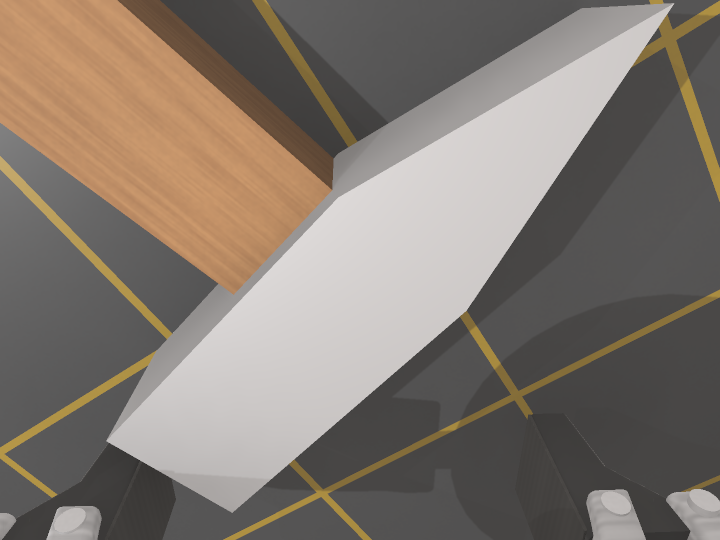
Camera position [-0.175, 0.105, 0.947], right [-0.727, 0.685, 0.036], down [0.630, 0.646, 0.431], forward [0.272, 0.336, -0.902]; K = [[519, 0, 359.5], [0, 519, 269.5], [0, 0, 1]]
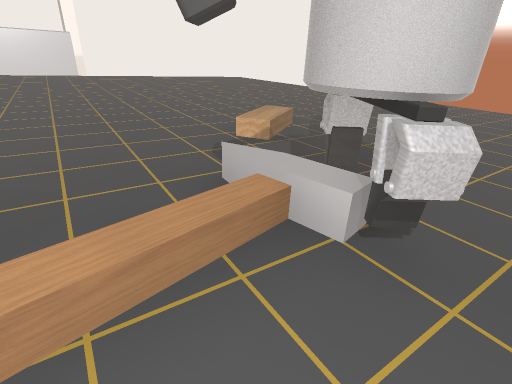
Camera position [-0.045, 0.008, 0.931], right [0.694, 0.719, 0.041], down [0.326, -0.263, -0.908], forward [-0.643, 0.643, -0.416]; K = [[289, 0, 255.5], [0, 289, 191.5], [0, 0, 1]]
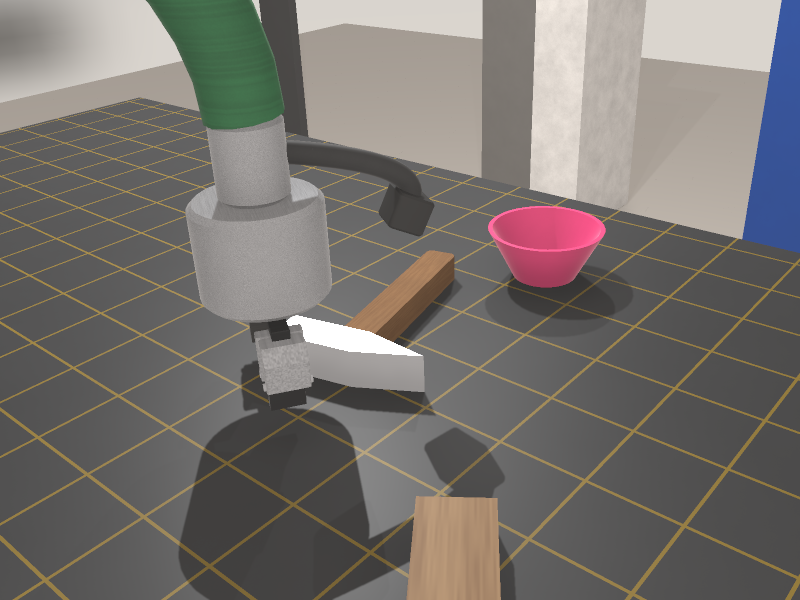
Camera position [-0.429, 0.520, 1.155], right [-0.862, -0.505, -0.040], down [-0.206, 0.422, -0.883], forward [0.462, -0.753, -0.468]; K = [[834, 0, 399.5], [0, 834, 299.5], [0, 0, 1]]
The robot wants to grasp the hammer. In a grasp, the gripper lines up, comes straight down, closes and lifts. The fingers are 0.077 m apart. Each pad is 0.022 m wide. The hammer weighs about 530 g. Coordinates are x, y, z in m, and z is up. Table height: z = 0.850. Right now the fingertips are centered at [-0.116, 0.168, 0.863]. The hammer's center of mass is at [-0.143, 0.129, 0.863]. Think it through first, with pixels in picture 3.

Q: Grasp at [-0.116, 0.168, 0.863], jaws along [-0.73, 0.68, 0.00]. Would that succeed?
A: Open fingertips: [268, 340] and [286, 400]
Their height above the table: 0.013 m
Way in: clear.
The fingers overlap it by 0.014 m from their tips.
They meet a corner or a slope.
That's too steep for friction to hold.
Answer: No.
